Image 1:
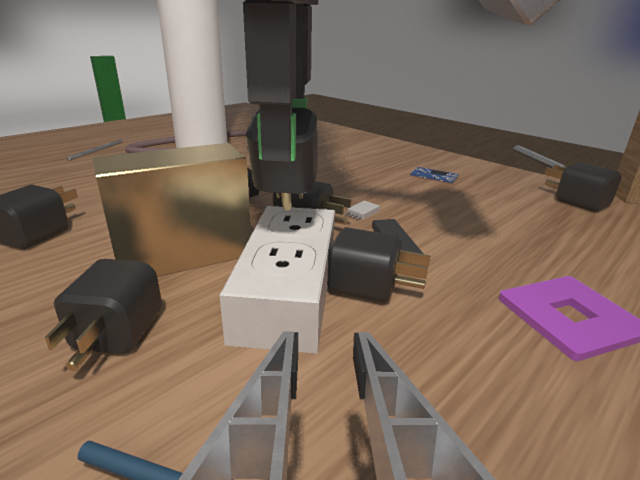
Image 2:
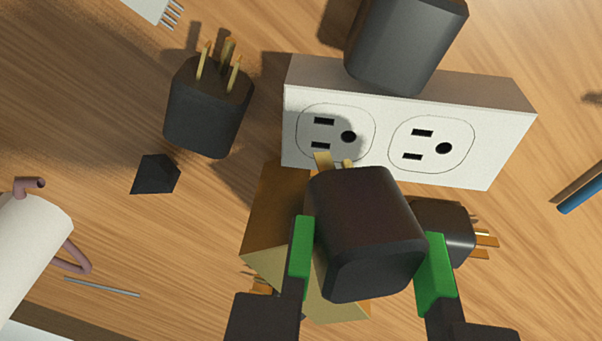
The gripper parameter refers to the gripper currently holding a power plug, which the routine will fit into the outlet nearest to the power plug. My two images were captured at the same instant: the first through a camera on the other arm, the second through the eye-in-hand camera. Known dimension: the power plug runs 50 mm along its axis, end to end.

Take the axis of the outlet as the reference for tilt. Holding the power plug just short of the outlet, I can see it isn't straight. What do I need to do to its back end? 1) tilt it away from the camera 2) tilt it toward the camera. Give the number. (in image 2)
2

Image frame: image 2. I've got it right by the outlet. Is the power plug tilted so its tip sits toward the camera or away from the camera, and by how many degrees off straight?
Tip toward the camera, 2°

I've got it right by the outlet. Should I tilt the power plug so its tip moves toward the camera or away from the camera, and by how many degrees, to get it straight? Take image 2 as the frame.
Tip away from the camera, 2°

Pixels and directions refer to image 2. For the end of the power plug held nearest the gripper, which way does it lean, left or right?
right

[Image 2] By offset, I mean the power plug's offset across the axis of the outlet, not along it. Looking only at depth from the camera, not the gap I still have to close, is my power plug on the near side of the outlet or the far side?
It's on the far side.

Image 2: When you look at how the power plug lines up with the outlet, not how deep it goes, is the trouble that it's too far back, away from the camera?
Yes

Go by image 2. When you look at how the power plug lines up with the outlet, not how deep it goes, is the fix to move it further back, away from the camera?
No
